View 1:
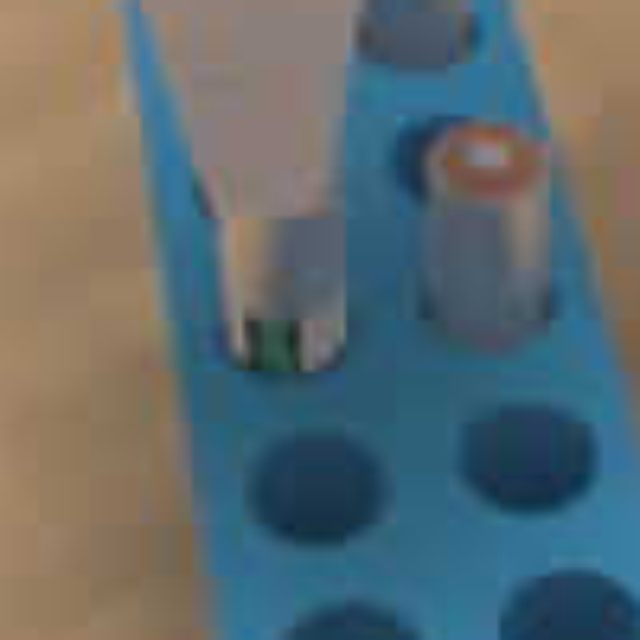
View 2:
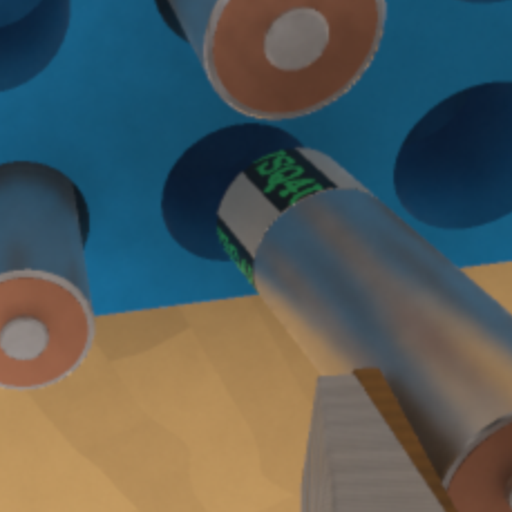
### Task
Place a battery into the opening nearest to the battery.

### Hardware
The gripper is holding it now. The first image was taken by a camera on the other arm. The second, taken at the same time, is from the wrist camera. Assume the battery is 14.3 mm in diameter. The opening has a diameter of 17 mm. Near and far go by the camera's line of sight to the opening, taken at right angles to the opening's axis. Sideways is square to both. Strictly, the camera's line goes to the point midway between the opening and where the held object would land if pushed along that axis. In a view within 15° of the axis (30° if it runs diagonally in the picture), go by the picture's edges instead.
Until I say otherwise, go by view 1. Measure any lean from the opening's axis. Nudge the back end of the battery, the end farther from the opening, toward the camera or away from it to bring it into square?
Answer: Away from it
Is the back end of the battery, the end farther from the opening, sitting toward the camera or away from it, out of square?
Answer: Toward the camera
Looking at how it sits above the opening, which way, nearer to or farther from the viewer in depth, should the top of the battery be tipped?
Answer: Away from the viewer
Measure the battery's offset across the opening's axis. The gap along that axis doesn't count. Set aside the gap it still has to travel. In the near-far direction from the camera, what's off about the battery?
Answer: It's too near the camera.
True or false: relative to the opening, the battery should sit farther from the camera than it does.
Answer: True
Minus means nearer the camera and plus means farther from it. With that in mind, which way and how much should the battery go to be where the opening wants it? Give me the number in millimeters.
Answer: +4 mm
